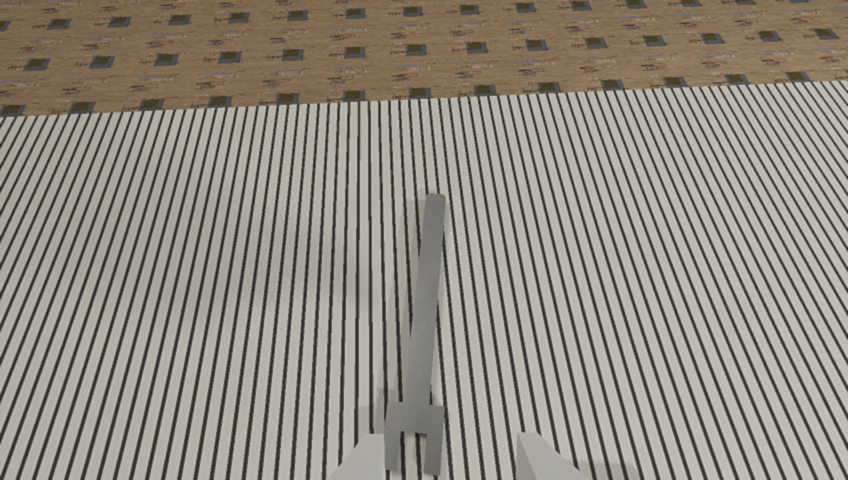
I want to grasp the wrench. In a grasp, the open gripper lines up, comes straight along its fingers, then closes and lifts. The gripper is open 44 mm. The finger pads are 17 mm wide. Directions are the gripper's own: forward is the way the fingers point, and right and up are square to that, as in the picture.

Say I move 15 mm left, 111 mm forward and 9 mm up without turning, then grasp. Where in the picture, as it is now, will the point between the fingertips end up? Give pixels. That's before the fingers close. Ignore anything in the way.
(412, 315)

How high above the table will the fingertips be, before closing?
11 mm

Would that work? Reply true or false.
true
